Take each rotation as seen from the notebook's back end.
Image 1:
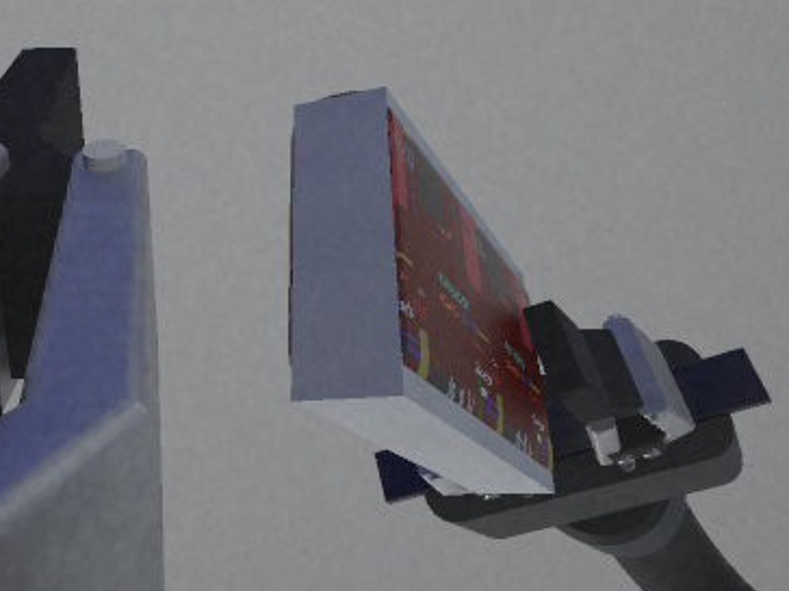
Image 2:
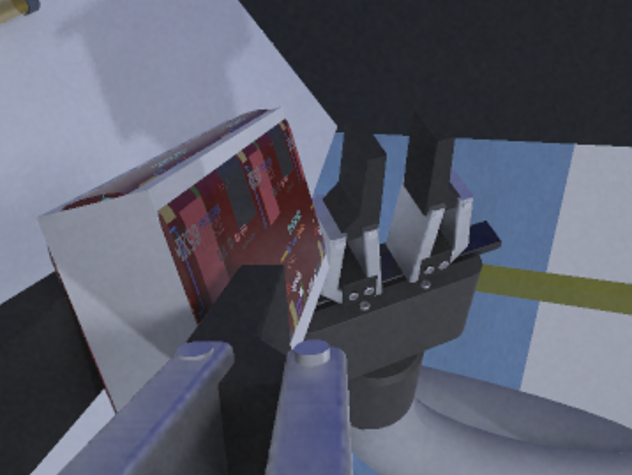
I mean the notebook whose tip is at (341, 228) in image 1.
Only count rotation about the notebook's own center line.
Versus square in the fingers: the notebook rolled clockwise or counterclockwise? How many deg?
counterclockwise, 13 degrees

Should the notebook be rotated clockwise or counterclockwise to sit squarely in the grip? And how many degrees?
clockwise, 13 degrees
